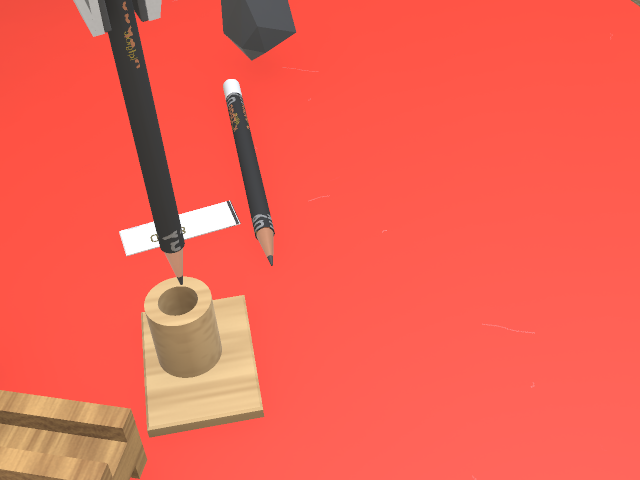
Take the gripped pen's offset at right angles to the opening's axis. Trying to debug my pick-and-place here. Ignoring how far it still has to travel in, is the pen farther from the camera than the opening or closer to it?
Farther
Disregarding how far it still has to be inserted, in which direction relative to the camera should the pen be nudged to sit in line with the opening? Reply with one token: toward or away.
toward
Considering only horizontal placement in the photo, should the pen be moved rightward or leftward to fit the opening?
It should be moved leftward.
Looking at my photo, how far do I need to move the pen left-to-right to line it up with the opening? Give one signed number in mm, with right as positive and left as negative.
-2.4 mm
